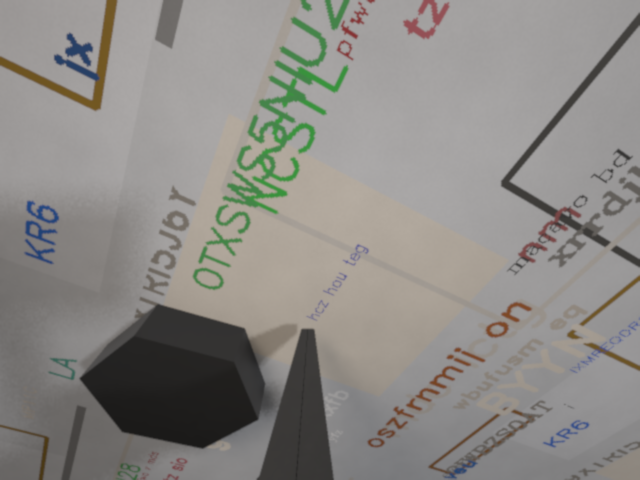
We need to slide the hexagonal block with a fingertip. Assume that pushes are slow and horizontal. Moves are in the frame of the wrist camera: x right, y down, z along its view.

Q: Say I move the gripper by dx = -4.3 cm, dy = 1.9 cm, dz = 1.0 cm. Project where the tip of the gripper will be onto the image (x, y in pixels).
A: (220, 365)

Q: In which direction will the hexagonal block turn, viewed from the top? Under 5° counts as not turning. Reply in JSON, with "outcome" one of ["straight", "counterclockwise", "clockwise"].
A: {"outcome": "straight"}

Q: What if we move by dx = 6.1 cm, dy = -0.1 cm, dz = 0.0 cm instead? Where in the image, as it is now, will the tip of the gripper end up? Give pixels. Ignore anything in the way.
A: (444, 330)

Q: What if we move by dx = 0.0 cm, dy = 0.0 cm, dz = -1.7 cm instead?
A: (306, 345)

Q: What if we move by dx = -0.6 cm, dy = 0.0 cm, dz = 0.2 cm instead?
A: (294, 330)

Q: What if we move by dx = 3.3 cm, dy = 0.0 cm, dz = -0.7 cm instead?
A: (385, 337)
